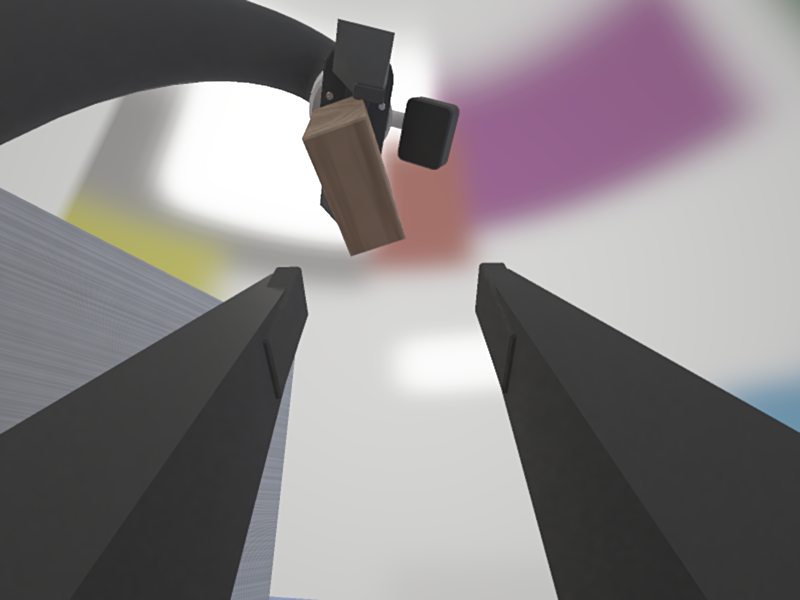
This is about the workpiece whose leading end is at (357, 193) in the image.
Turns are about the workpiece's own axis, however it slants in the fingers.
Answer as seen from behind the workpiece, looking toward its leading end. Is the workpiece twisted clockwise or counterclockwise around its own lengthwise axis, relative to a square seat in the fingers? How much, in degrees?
28° clockwise
